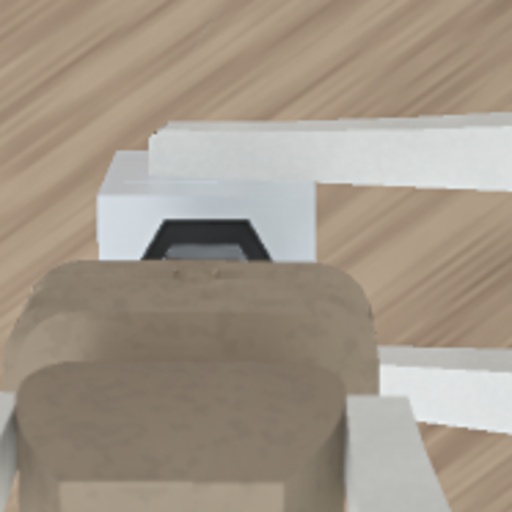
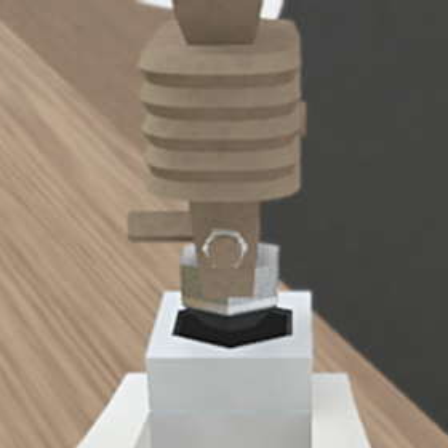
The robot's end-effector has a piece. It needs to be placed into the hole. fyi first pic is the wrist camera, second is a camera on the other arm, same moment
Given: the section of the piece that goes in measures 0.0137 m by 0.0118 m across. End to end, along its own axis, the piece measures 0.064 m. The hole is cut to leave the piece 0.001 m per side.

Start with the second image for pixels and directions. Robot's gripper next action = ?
It's lined up and straight, so guide it straight in.
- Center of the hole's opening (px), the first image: [206, 290]
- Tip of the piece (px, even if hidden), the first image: [207, 292]
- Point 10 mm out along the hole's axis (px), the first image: [202, 316]
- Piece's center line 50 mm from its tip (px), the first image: [182, 460]
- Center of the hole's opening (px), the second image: [233, 322]
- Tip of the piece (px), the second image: [231, 321]
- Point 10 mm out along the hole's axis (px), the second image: [231, 247]
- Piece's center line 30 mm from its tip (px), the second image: [225, 81]
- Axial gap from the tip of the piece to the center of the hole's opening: 0 mm
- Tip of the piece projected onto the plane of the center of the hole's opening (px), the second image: [231, 322]
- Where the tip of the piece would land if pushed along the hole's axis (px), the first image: [207, 292]
